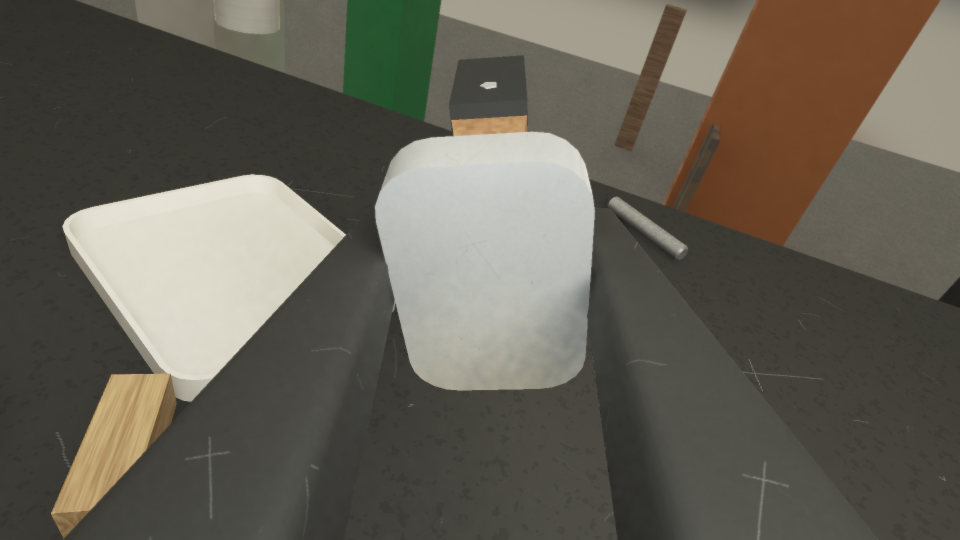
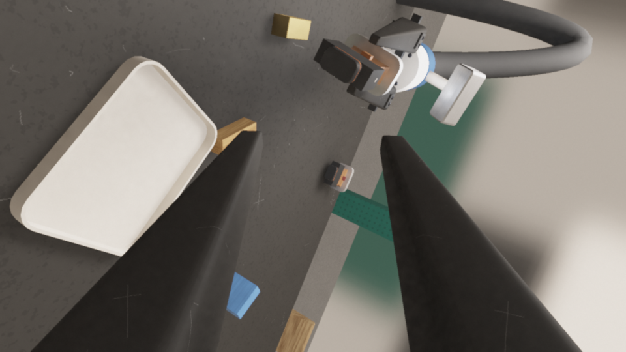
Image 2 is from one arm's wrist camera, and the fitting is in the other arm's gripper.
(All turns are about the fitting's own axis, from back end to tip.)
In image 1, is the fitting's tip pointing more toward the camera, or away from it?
away
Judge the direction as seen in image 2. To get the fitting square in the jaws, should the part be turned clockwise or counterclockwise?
counterclockwise
